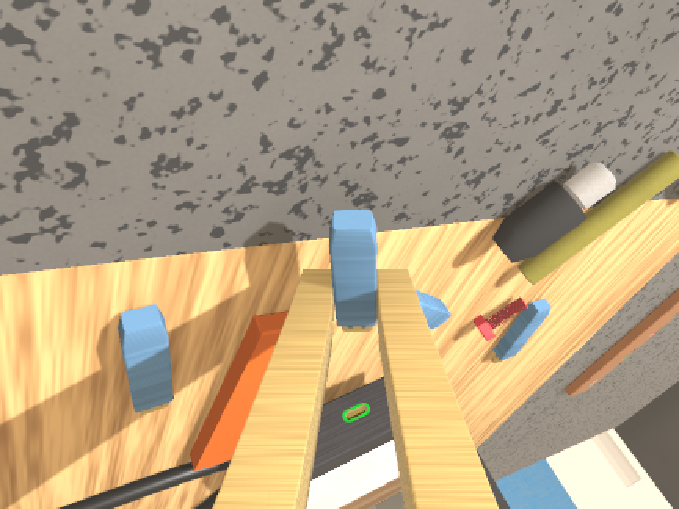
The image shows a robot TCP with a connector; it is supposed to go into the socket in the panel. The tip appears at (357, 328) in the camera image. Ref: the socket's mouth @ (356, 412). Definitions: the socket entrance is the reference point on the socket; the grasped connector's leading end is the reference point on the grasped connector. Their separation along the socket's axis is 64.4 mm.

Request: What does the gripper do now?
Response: Twist the connector 24.9° counterclockwise, as seen from its tail end. Then slide it straight in.

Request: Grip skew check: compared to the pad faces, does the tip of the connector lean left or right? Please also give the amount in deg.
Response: 1.3° right
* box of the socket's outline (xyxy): [345, 405, 367, 419]
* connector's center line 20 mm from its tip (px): (355, 289)
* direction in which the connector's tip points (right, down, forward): [0.02, 0.68, 0.73]
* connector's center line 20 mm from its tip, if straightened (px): (357, 290)
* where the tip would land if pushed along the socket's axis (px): (356, 412)
